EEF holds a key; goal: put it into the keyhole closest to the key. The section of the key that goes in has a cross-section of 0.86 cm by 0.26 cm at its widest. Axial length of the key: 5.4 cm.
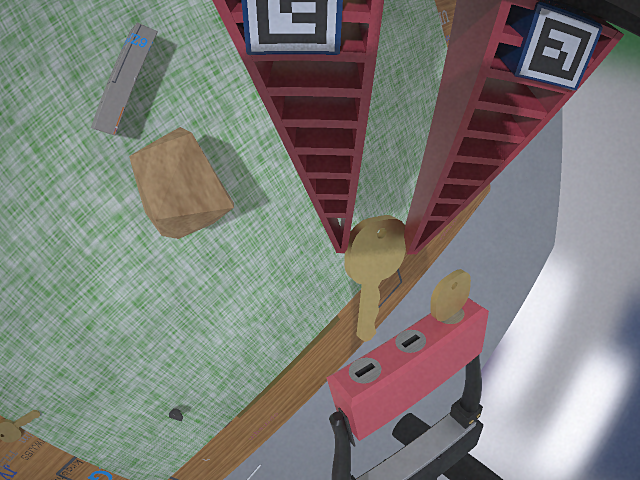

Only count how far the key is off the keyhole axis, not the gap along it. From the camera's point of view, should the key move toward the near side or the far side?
Toward the near side.
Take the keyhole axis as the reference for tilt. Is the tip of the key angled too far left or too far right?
Too far left
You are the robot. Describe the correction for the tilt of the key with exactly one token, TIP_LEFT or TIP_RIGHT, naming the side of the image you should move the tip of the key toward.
TIP_RIGHT
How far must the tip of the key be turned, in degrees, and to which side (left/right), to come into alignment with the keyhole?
12 degrees, right
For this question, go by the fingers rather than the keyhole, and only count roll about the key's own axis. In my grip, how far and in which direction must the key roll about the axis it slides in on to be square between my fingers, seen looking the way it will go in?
27° clockwise
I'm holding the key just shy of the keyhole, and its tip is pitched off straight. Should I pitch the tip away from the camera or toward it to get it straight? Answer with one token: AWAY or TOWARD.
AWAY
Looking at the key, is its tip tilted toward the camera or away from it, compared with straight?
toward
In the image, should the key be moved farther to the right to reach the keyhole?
No
